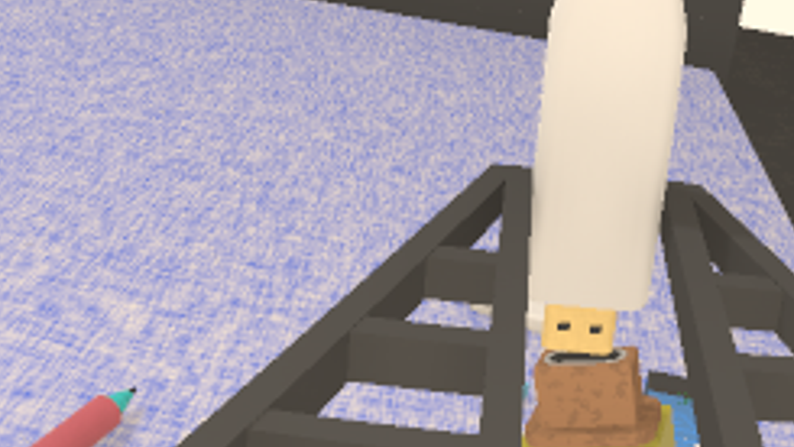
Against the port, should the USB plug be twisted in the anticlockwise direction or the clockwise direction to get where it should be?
clockwise
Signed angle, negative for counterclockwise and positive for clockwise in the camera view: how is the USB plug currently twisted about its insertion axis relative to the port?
-12°
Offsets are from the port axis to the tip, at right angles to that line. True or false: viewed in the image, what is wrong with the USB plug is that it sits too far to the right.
False
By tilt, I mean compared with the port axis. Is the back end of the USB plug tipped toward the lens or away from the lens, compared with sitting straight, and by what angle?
Toward the lens, 5°
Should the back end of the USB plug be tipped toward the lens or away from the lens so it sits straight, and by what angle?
Away from the lens, 5°
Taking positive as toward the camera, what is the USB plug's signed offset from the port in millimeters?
+5 mm
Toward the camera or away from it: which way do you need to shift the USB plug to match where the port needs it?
Away
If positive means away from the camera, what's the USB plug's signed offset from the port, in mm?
-5 mm
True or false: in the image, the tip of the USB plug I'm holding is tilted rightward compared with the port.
False
